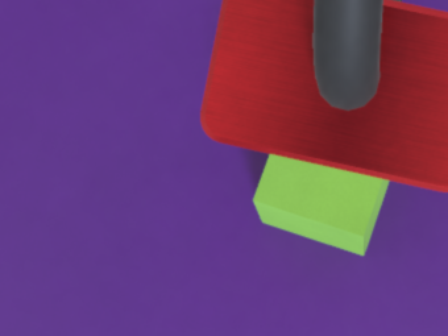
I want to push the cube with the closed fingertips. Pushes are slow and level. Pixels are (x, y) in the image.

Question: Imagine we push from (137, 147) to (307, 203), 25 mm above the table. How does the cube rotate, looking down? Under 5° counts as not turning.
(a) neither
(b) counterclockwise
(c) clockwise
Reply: b
